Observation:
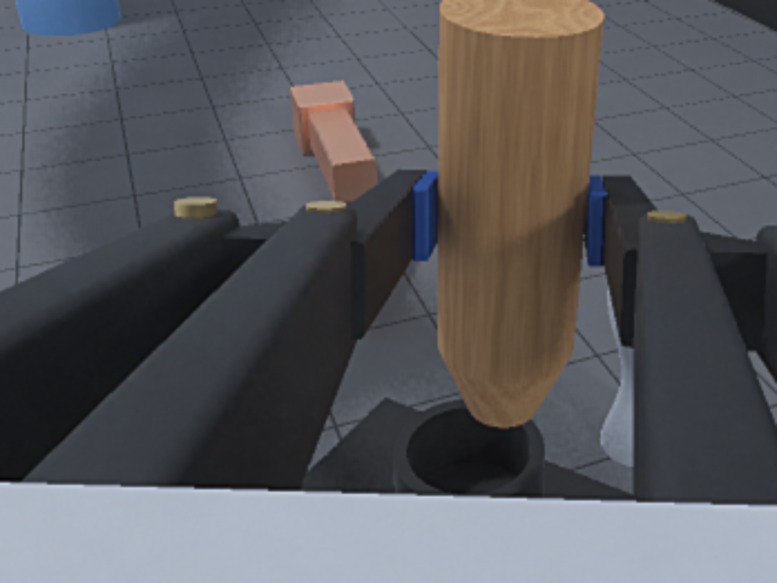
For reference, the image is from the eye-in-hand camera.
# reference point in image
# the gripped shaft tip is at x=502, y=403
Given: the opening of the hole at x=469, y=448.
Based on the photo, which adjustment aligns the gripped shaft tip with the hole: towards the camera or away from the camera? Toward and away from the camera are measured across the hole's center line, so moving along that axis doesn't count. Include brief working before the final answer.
Tip at x=502, y=403, hole at x=469, y=448
Gap along the axis ≈ 16.4 mm
Pushed straight in, it lands at x=502, y=470
Its miss has a component of 22.9 px towards the camera
Scale that way ≈ 3.68 px/mm
Offset = 22.9 / 3.68 = 6.2 mm
So: Away
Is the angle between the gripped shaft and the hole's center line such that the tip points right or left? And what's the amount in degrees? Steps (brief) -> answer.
Tip at x=502, y=403
50 mm back along its center line: x=514, y=157
If it were straight, that would be at x=503, y=157
The difference has a component of 11.2 px right
At about 6.3 px/mm, that's 11.2 / 6.3 = 1.8 mm
Its rear end leans asin(1.8 / 50) = 2° that way, so its tip points left
So: Left, 2°
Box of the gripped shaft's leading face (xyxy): [467, 380, 537, 427]
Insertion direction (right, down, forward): [-0.02, 0.88, 0.47]
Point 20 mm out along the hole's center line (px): x=467, y=366
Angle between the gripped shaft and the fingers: 72°
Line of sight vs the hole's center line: 47°
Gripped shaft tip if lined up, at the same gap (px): x=468, y=382
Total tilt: 2°
